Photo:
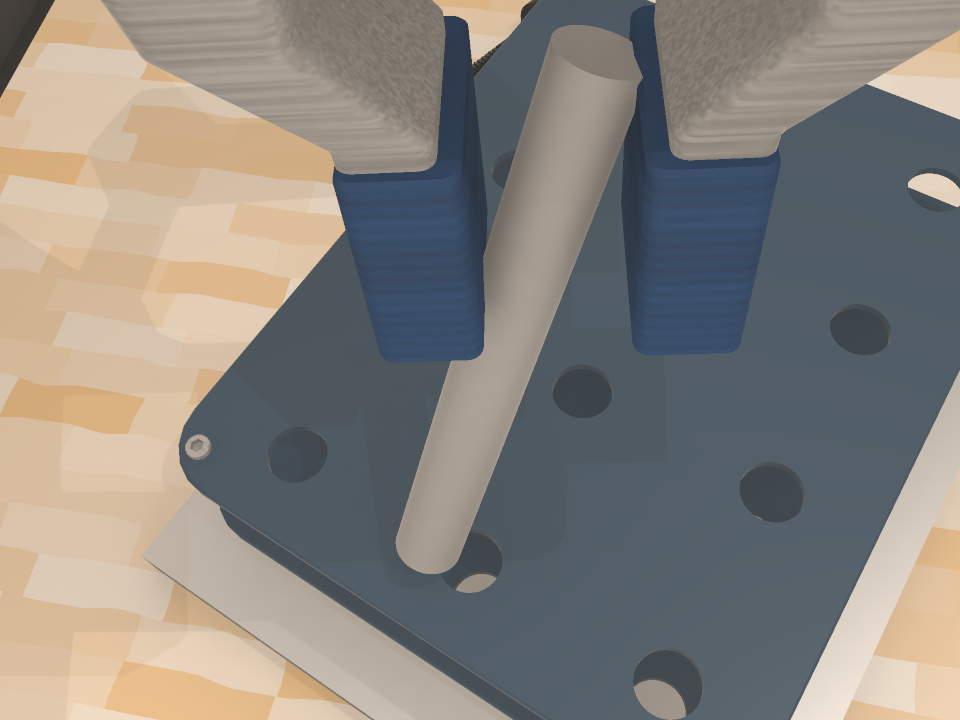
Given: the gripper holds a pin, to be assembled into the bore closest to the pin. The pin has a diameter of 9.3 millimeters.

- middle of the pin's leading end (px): [428, 545]
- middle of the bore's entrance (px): [470, 560]
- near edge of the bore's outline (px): [479, 591]
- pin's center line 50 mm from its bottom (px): [521, 279]
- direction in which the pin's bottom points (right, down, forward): [-0.24, 0.69, 0.68]
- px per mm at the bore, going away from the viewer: 6.6
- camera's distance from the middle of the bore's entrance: 14.9 cm
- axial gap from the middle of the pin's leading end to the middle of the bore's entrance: 6.9 mm
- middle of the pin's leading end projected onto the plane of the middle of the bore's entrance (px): [433, 560]
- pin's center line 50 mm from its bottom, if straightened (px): [367, 382]
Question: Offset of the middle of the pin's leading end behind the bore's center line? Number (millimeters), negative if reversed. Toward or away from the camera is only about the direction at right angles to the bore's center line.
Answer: 1.8
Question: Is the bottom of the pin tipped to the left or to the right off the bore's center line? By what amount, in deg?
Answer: left, 22°
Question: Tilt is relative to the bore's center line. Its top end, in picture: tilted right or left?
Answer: right
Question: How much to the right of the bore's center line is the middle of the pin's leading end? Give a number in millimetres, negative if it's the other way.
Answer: -5.0
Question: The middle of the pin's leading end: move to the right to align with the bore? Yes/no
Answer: yes
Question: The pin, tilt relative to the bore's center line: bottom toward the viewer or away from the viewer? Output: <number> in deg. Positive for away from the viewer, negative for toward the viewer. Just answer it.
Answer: -11
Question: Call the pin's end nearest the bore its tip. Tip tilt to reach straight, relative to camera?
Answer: 11° away from the camera.
